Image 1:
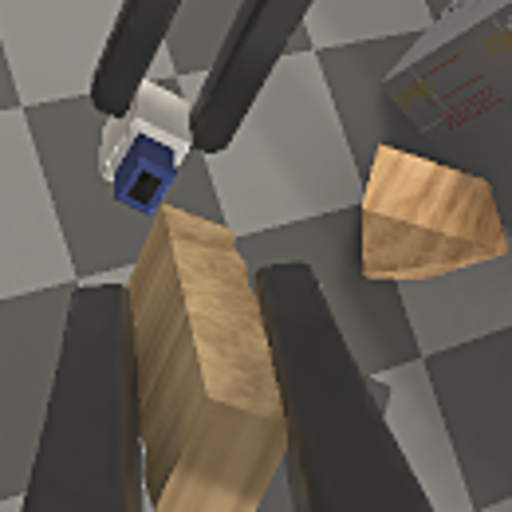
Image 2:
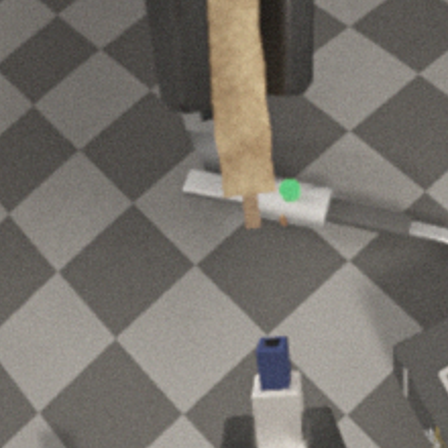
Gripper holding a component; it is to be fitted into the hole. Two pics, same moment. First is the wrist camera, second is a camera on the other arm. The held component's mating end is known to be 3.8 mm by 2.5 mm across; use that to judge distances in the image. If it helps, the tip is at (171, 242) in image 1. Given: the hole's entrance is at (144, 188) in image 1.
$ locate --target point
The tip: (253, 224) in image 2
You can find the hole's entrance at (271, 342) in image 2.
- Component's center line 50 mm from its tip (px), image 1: (221, 454)
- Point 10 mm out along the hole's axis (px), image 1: (144, 224)
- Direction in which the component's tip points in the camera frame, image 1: [-0.11, -0.34, 0.94]
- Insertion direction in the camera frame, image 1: [-0.04, -0.47, 0.88]
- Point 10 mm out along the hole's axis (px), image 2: (266, 290)
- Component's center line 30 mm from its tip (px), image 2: (233, 45)
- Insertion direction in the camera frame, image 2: [0.09, 0.90, 0.42]
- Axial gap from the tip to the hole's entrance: 23.6 mm
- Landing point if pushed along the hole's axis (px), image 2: (267, 354)
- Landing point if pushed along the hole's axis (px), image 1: (168, 154)

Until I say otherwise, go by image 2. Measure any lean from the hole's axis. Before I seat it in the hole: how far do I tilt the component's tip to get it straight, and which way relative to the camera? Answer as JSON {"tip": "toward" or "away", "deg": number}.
{"tip": "toward", "deg": 9}

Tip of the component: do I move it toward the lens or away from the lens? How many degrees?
Toward the lens, 9°

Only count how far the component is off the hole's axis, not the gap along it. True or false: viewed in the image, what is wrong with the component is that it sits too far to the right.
False

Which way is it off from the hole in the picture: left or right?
Left

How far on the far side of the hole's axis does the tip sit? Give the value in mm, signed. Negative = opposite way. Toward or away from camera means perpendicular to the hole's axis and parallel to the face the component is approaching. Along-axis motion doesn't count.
-5.6

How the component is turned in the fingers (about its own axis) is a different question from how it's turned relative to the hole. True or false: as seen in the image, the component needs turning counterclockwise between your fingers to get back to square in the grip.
True

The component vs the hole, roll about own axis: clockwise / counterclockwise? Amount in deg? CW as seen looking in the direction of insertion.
Hard to tell from this view: probably between 10 degrees clockwise and 24 degrees counterclockwise. I'd look again from closer, or from another side.

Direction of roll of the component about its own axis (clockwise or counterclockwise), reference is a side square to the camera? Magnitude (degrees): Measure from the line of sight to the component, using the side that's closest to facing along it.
Unclear from this view: probably between 23 degrees clockwise and 19 degrees counterclockwise. A closer look or another angle would help.

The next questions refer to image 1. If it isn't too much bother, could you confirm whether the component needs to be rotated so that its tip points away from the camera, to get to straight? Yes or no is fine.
No

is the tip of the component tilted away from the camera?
yes

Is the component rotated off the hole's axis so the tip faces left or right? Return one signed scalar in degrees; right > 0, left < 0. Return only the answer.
-4

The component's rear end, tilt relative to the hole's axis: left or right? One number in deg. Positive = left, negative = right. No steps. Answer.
-4
